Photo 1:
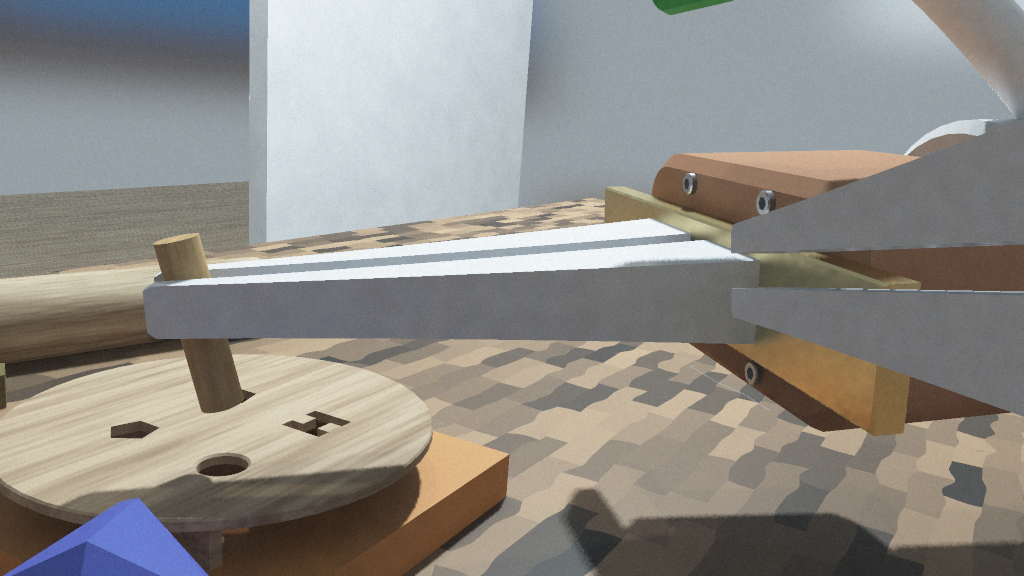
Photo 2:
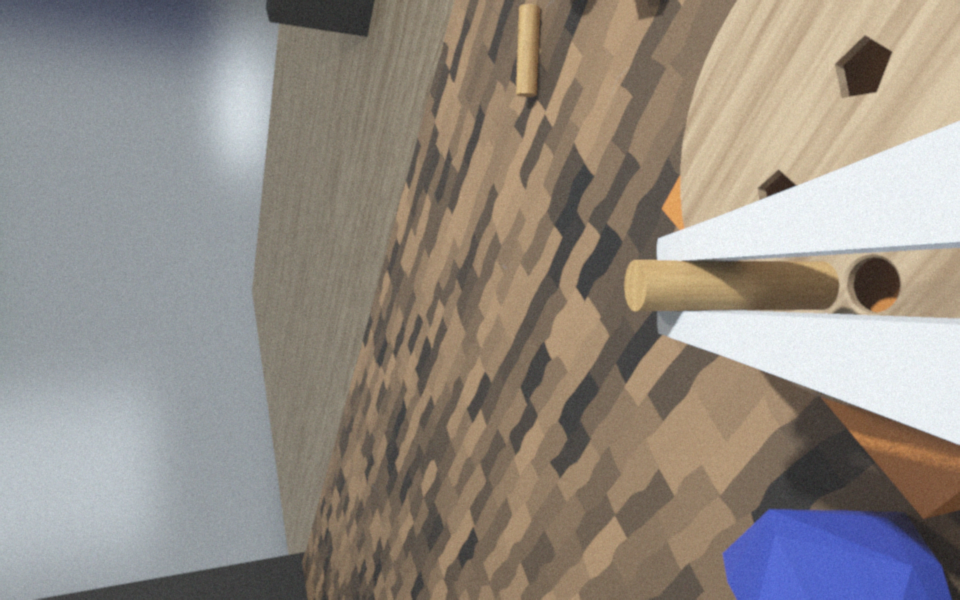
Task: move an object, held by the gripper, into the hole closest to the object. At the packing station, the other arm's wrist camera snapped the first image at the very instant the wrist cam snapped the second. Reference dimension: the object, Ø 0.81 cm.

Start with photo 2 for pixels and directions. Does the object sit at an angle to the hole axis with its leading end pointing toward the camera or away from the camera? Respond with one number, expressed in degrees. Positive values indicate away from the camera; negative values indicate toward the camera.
-14
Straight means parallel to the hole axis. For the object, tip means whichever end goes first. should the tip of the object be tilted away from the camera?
yes
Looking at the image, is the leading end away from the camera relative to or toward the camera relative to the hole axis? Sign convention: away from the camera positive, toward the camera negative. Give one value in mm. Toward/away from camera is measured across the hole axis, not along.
-0.1
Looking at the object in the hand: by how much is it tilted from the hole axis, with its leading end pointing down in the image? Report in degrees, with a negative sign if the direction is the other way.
1
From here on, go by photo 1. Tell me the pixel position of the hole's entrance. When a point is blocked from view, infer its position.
(222, 464)
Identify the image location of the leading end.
(222, 404)
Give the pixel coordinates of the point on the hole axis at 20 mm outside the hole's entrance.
(221, 367)
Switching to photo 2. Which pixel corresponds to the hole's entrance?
(870, 285)
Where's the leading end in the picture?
(821, 285)
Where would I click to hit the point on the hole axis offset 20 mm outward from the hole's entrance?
(789, 286)
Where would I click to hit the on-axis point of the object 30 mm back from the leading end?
(654, 285)
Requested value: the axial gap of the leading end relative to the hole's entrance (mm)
12.6 mm
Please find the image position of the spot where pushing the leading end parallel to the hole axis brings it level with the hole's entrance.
(871, 285)
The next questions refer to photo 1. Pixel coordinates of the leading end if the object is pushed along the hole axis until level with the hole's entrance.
(223, 464)
